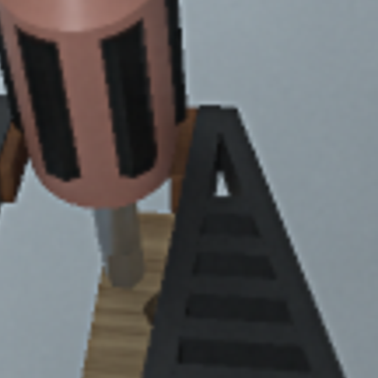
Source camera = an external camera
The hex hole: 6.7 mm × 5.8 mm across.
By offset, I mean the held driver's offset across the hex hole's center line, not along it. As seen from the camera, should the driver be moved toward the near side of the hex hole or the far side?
near

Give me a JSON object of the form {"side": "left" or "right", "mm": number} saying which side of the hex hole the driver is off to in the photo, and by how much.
{"side": "left", "mm": 5.1}

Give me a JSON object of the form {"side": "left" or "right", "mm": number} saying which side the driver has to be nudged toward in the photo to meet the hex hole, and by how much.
{"side": "right", "mm": 5.1}

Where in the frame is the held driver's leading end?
(124, 273)

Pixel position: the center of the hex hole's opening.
(164, 310)

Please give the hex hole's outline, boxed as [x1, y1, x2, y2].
[142, 292, 185, 328]

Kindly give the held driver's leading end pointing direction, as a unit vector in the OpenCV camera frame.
[0.09, 0.47, 0.88]

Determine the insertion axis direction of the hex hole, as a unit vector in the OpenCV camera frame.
[0.09, 0.47, 0.88]

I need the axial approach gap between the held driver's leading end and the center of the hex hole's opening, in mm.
0.2

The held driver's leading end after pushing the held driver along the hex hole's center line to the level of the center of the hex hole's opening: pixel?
(125, 274)

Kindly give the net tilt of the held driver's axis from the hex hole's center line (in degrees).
0
